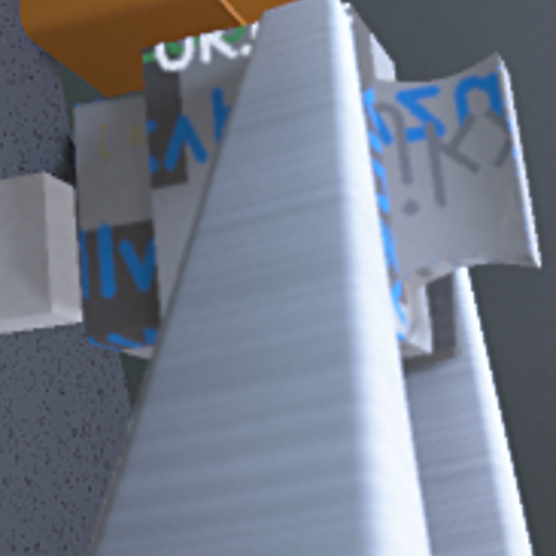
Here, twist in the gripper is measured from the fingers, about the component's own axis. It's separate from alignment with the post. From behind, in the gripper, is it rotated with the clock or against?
against
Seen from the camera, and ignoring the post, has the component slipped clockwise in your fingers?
No
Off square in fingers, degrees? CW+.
-31°
